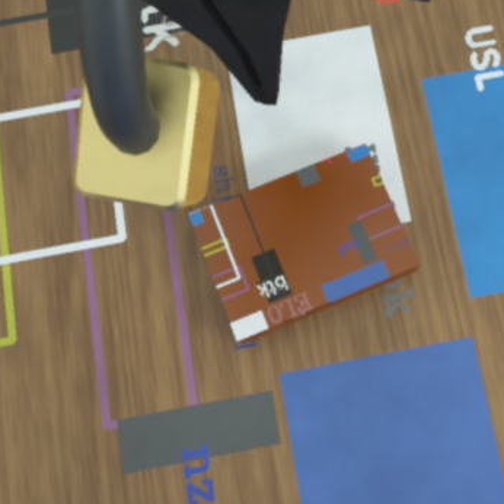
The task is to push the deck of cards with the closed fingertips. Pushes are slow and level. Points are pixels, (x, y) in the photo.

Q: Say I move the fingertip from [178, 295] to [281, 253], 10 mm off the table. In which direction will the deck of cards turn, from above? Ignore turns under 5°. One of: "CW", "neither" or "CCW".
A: neither
